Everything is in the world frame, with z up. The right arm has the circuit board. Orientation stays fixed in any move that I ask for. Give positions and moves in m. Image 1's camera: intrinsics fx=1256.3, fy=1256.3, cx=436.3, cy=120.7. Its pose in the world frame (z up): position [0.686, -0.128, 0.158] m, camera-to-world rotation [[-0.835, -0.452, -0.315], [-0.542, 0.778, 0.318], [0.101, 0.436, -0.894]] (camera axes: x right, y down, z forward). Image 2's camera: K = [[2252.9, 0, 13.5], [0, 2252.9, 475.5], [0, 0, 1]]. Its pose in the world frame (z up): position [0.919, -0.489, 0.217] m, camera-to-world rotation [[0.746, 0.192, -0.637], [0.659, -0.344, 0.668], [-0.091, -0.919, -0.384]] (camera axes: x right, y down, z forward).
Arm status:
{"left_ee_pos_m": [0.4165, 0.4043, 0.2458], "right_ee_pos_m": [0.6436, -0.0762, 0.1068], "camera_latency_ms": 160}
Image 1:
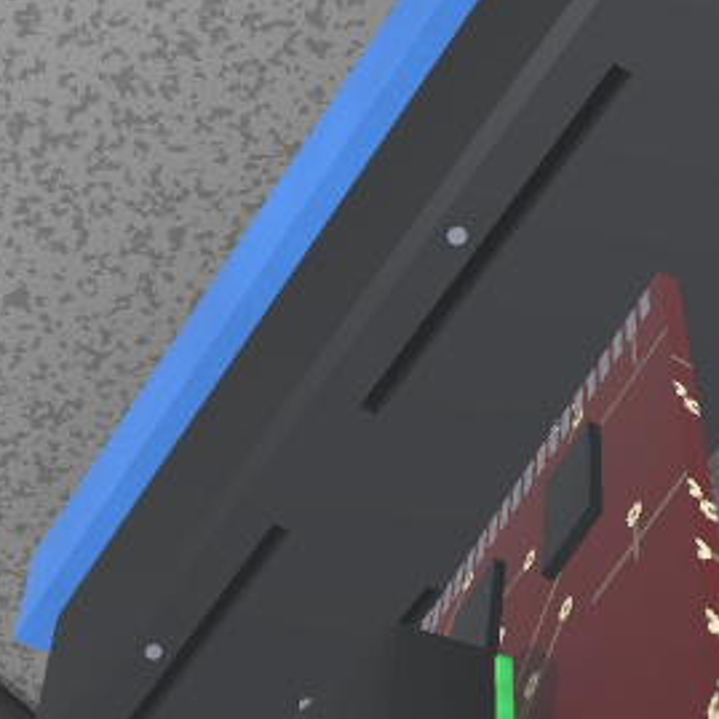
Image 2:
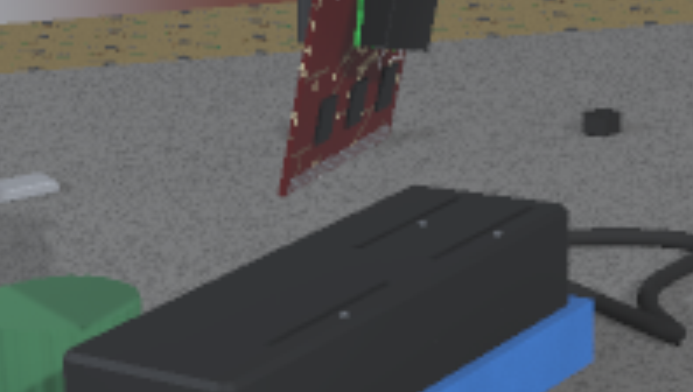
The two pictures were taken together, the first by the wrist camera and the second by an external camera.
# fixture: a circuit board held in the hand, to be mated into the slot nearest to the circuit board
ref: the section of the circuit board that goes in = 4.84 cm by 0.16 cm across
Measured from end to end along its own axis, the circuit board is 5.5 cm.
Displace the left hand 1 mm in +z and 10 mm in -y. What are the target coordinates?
[0.4165, 0.3943, 0.2468]
